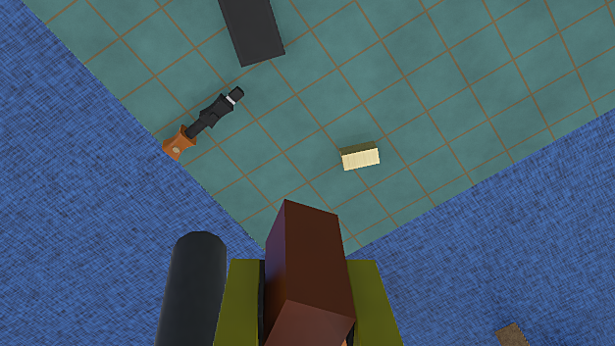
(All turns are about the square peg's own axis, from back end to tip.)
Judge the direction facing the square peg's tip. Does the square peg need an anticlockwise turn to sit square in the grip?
No

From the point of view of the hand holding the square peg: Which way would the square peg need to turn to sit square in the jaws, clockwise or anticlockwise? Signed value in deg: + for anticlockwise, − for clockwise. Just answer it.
20

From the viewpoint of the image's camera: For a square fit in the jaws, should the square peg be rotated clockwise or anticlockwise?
Anticlockwise

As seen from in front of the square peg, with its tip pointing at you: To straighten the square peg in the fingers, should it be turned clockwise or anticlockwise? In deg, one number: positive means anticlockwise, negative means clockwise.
-20
